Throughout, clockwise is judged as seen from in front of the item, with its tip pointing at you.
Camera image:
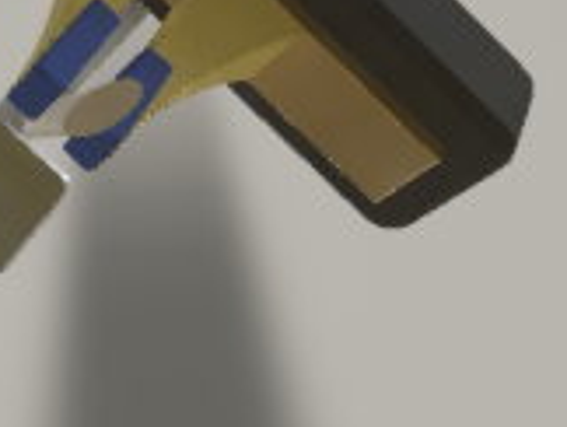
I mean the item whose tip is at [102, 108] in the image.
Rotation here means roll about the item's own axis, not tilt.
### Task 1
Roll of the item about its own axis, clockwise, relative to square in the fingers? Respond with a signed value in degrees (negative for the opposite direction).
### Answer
17.0
